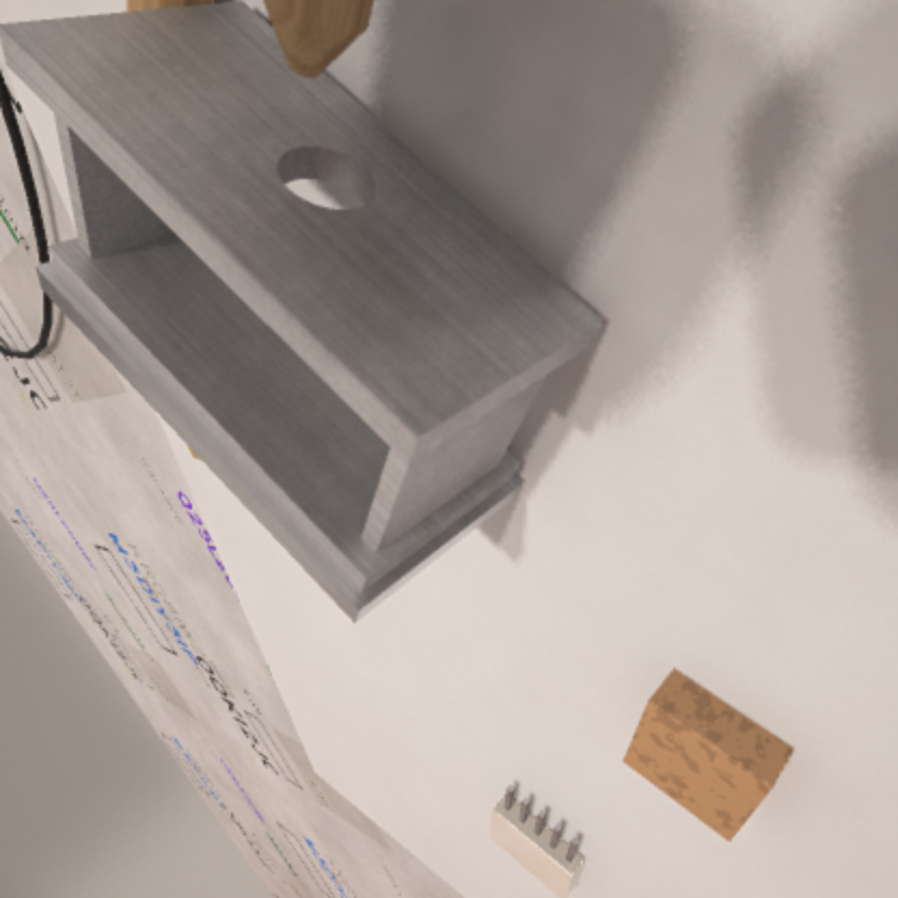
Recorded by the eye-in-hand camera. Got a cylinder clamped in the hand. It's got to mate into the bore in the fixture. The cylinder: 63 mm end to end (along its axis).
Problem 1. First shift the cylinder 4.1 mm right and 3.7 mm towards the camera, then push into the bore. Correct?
Not yet. Tilt the cylinder's back end 4° left and 3° towards the camera, pivoting on its tip. Then make that move, and slide it straight in.
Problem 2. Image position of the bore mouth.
(327, 177)
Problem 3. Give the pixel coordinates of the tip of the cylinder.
(302, 69)
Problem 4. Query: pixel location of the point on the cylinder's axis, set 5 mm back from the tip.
(311, 21)
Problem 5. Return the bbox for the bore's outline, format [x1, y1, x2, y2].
[277, 146, 376, 209]
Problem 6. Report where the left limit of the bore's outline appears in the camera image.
(277, 164)
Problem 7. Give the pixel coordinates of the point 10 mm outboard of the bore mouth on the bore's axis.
(338, 96)
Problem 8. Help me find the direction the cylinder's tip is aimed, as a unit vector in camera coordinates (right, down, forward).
[-0.39, 0.55, 0.74]
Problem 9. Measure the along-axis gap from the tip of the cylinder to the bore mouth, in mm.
9.9 mm
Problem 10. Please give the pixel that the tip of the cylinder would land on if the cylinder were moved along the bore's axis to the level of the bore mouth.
(295, 150)
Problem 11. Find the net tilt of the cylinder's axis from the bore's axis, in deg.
5°
